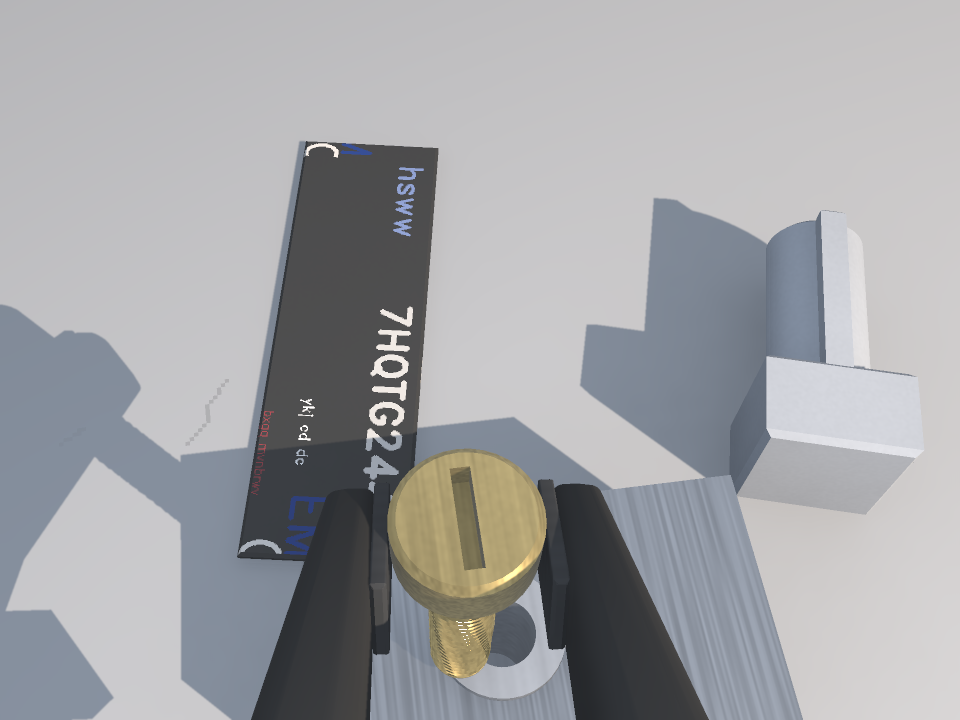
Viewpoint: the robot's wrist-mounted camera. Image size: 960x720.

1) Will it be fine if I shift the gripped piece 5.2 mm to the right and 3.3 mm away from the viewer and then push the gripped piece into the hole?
Yes. It's already straight, so go ahead.

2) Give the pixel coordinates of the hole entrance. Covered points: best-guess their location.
(501, 632)

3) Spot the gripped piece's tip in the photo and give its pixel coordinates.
(460, 649)

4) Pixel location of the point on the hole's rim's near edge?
(497, 666)

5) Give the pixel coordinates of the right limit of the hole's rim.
(535, 637)

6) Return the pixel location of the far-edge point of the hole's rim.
(505, 599)

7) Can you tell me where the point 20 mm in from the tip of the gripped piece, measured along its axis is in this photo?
(462, 599)

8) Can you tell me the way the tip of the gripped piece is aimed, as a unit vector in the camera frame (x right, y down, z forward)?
[-0.03, 0.52, 0.85]

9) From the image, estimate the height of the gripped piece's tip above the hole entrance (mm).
1.3

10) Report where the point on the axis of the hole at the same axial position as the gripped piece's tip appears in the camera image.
(502, 629)

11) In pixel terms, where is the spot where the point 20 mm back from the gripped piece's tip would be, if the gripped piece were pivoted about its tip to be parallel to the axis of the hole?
(463, 599)

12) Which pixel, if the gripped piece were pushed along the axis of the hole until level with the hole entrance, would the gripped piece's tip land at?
(460, 651)

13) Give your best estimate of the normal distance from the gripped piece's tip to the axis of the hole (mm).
6.1
